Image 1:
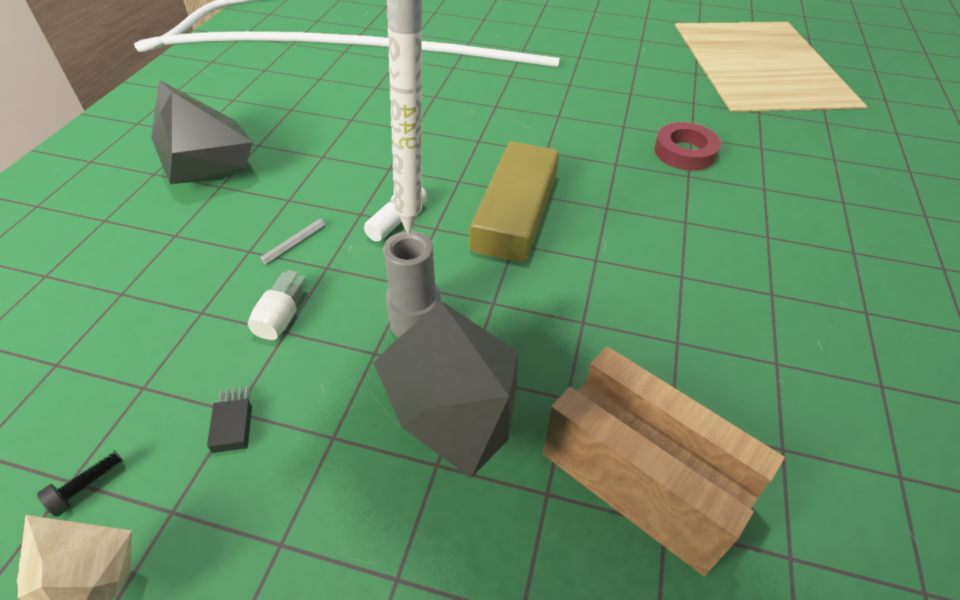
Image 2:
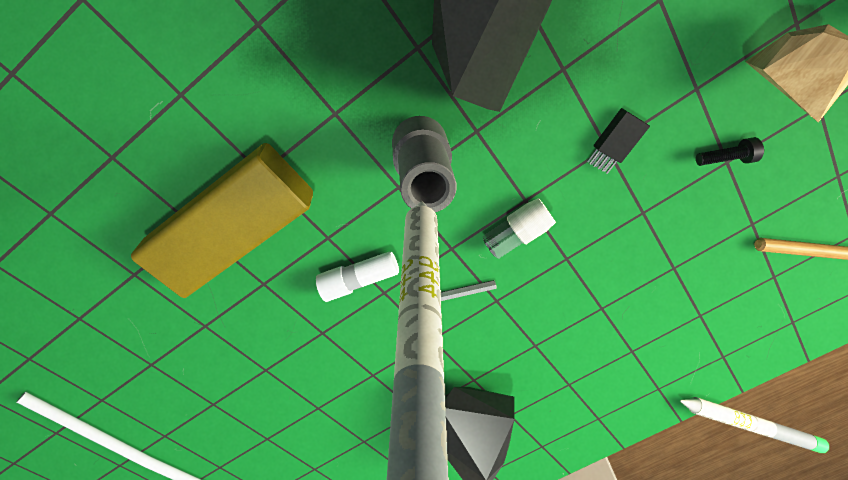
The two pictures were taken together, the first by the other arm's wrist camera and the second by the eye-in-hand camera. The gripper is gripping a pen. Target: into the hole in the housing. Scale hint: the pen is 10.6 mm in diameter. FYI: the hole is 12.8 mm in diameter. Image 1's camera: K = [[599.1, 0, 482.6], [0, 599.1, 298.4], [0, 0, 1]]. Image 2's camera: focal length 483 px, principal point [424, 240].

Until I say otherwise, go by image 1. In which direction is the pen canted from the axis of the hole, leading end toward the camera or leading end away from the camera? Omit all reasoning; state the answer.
Toward

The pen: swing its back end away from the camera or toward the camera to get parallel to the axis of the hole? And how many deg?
Toward, 3°

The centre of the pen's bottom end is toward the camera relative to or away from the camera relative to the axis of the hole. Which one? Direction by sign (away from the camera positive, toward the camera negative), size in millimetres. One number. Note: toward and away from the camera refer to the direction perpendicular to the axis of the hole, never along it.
4.3

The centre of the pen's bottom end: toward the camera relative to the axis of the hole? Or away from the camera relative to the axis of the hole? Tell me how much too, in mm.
Away, 4.3 mm

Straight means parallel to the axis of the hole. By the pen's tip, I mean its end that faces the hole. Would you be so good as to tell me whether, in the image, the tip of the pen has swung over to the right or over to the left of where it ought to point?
It has swung 4° over to the left.
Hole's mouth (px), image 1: [408, 246]
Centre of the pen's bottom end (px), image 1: [408, 233]
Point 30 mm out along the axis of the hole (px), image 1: [401, 187]
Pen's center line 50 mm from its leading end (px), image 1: [406, 122]
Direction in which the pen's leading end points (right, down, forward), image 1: [-0.07, 0.71, 0.70]
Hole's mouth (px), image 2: [428, 189]
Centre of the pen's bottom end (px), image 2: [421, 202]
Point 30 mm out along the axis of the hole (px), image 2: [437, 231]
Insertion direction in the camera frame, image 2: [-0.08, -0.52, 0.85]
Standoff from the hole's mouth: 3.4 mm
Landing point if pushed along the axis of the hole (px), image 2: [420, 197]
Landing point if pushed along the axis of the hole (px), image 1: [409, 239]

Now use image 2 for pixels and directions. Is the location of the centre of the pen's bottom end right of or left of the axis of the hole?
Left

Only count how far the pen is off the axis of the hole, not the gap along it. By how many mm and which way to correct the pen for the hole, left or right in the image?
3.3 mm right
